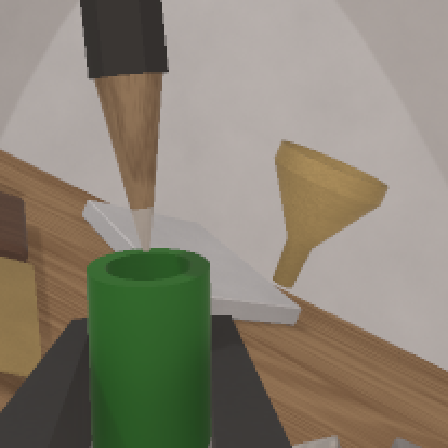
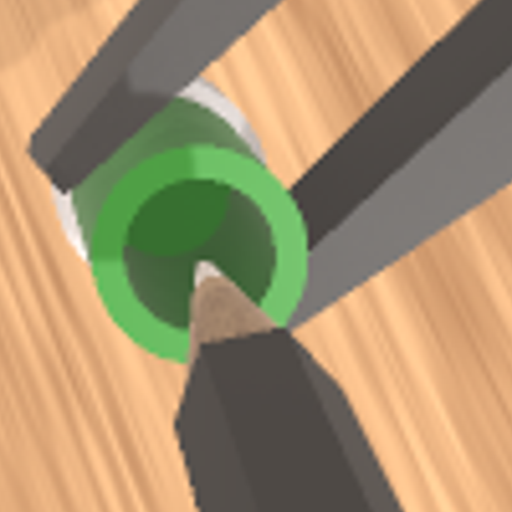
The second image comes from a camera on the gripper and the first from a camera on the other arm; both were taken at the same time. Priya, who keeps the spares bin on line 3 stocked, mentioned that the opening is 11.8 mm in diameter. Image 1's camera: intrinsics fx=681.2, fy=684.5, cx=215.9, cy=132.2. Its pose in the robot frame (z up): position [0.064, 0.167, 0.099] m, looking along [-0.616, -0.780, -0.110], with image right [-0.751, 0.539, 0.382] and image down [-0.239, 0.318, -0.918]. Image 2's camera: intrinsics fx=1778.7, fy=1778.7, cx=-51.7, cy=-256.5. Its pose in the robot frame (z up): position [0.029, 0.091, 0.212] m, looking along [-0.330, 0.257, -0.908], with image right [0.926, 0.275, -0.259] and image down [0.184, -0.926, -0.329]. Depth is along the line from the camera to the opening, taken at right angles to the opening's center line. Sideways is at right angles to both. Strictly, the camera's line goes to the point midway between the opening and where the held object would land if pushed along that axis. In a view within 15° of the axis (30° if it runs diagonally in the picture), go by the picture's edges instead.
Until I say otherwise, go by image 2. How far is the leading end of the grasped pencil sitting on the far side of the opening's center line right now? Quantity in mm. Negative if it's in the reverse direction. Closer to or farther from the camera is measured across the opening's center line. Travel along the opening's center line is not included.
0.3
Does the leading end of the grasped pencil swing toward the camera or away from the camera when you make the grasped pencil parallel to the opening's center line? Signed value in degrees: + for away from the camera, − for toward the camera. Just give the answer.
6
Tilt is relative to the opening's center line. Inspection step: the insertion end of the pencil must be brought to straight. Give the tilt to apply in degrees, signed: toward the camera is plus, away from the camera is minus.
-6°
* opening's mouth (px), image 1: (148, 265)
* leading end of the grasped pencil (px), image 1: (146, 250)
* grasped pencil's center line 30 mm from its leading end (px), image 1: (123, 29)
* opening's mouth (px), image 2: (199, 255)
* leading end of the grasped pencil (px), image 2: (203, 267)
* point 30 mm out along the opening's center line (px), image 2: (267, 378)
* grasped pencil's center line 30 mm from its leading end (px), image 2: (275, 452)
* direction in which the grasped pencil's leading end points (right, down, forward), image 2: [0.00, -0.07, 1.00]
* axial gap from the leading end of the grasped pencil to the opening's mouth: 2.1 mm
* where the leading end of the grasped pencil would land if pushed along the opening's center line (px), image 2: (199, 260)
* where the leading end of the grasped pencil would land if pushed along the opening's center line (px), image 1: (146, 265)
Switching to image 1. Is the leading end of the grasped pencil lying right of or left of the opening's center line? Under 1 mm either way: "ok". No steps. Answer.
ok
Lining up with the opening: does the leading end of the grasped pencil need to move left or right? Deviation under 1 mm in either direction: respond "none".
none
